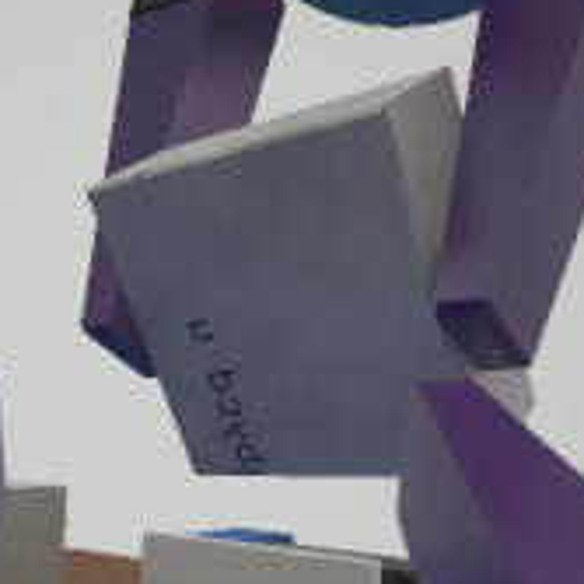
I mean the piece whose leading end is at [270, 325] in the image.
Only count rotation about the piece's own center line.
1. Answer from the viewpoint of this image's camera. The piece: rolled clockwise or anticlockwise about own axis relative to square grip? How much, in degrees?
anticlockwise, 4°
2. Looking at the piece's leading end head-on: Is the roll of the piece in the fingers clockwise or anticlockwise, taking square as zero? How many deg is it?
anticlockwise, 4°
